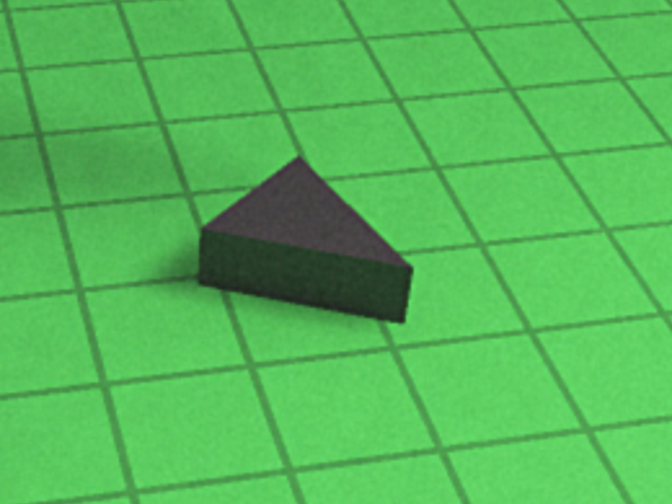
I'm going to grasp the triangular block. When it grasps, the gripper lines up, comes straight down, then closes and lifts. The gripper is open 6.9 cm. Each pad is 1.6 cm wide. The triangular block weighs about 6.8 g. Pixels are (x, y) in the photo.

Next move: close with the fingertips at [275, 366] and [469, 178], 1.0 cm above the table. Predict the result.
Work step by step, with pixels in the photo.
Way in: clear.
The fingers overlap it by 0.3 cm from their tips.
Width at the pads: 1.1 cm
Once gripped, the pads press on it about 25° from head-on.
Weight: about 6.8 g
Center of mass: [300, 244], 1.5 cm horizontally from the middle of where it's gripped
The pads can hold that.
Answer: It's held firmly, and lifts cleanly.
